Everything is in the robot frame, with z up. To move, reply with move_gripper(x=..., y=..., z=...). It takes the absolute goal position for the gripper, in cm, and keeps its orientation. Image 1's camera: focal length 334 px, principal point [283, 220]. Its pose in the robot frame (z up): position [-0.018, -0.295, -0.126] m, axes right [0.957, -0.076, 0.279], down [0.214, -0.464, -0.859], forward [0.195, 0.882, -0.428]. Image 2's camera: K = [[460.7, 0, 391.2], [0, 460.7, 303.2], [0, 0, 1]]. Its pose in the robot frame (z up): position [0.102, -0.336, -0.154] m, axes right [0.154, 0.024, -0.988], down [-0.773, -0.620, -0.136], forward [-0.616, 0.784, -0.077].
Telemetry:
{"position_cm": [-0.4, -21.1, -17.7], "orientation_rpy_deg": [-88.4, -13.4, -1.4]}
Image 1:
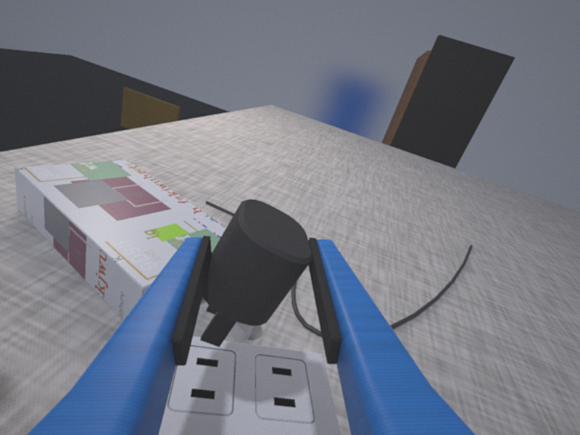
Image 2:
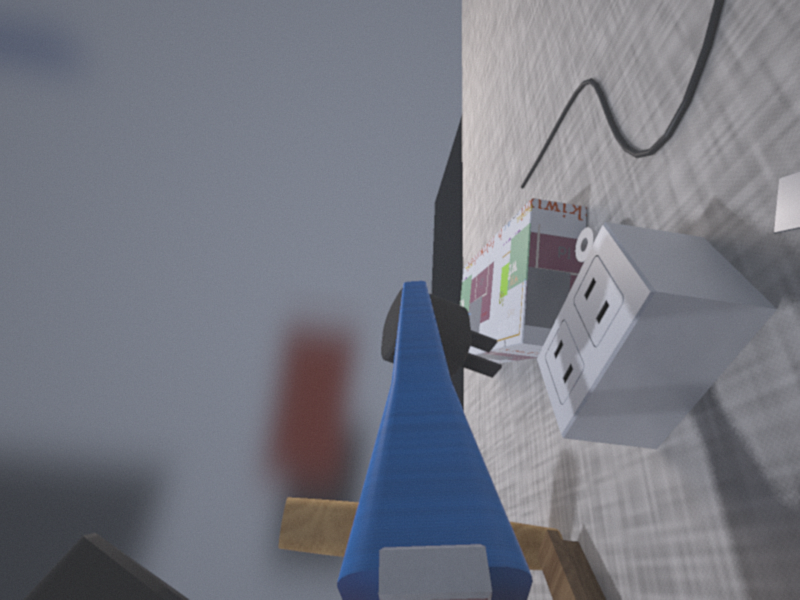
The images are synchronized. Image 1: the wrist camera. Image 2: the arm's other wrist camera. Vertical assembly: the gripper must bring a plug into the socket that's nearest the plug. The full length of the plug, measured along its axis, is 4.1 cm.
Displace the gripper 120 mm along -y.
move_gripper(x=-0.4, y=-33.1, z=-17.7)
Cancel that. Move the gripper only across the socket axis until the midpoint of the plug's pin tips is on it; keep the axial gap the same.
move_gripper(x=-0.2, y=-21.0, z=-17.7)
